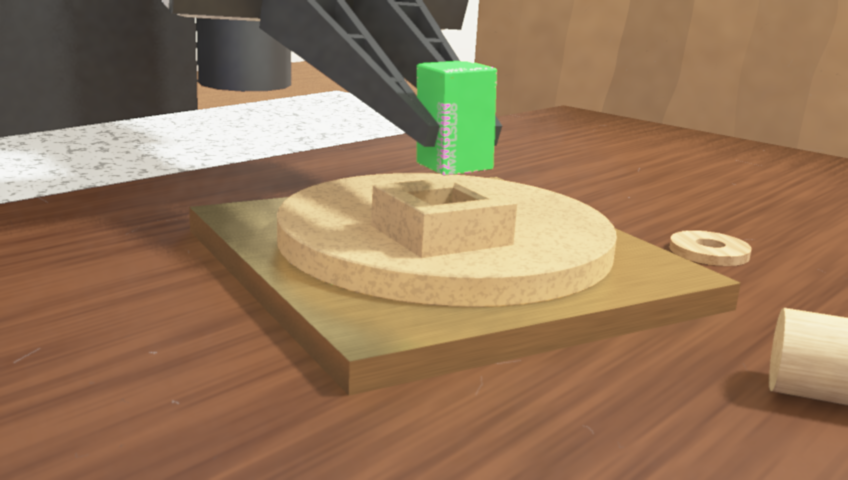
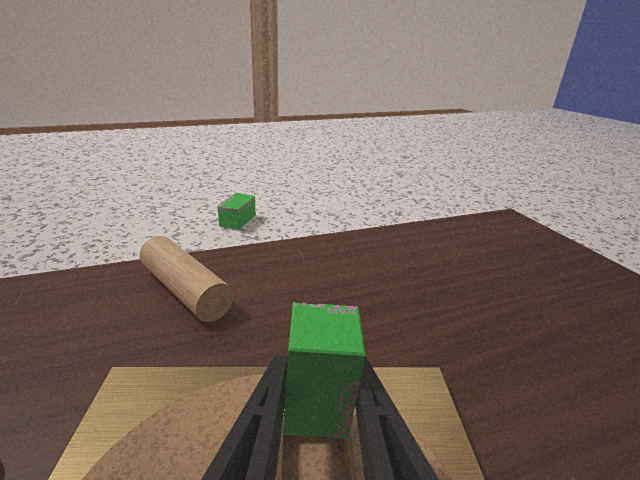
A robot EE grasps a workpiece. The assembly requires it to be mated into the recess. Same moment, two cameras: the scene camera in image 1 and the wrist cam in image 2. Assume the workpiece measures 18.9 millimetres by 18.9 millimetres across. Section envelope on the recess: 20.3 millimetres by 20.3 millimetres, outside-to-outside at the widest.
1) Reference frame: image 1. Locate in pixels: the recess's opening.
[443, 193]
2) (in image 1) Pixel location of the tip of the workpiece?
[454, 166]
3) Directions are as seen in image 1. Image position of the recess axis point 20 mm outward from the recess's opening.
[447, 136]
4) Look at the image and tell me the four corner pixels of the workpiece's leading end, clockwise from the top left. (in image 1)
[418, 163], [463, 157], [490, 169], [443, 175]
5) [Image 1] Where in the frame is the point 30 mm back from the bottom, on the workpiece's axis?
[456, 77]
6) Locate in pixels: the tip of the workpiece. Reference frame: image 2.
[315, 408]
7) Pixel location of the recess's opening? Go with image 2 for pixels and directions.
[315, 447]
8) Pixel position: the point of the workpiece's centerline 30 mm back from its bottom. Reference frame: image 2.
[325, 335]
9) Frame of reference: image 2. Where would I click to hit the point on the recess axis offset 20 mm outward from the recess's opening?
[318, 403]
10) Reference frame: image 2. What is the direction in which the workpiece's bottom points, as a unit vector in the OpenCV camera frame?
[-0.09, 0.87, 0.48]
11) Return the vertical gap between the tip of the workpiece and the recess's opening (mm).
11 mm
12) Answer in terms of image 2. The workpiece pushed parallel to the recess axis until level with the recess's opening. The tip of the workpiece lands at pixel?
[314, 431]
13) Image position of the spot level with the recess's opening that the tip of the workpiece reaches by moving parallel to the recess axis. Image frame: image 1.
[452, 197]
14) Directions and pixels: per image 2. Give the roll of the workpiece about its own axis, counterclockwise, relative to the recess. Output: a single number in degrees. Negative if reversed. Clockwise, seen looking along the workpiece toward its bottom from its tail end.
-2
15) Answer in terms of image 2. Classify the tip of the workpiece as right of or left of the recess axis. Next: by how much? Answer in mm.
left, 1 mm
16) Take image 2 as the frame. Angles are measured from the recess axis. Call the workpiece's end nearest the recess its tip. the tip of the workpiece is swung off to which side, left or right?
left
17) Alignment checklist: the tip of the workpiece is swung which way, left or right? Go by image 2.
left
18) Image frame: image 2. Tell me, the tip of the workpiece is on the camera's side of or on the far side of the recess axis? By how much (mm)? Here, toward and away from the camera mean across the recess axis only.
far side, 5 mm
